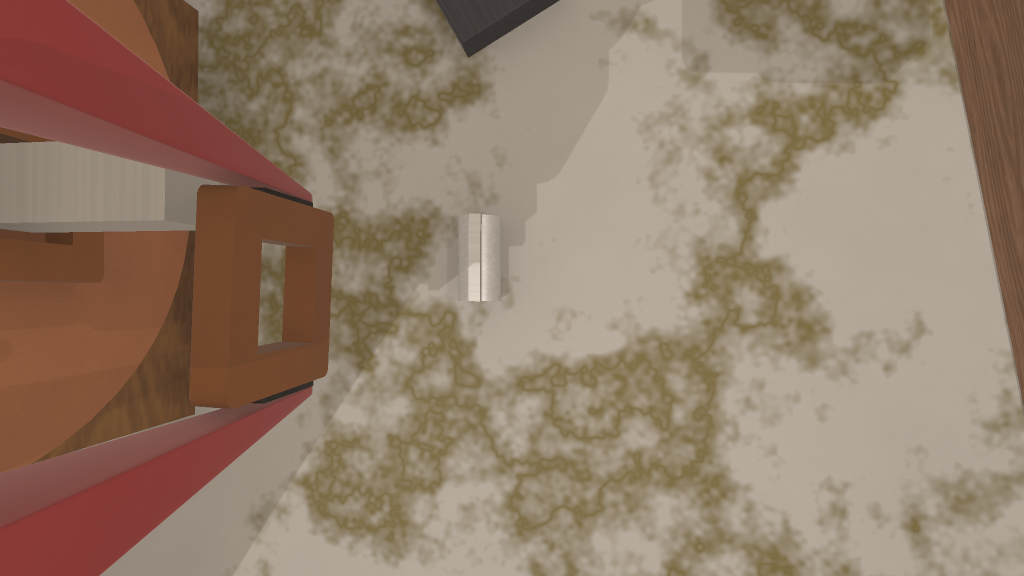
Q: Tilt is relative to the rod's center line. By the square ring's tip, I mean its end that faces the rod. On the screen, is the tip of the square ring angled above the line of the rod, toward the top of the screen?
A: Yes
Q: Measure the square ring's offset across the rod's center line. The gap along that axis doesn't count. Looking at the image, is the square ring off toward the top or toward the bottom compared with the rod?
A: It's off toward the bottom of the image.
